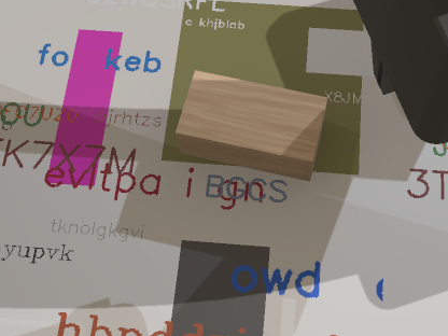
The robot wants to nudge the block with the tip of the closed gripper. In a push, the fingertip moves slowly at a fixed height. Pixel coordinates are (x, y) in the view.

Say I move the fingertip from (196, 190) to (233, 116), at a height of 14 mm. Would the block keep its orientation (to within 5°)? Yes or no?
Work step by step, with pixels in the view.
In the view, it goes mostly up.
The center of mass is at (252, 125).
The push's line passes left of the center of mass.
Pushing up, left of the center of mass, turns it clockwise.
Answer: No
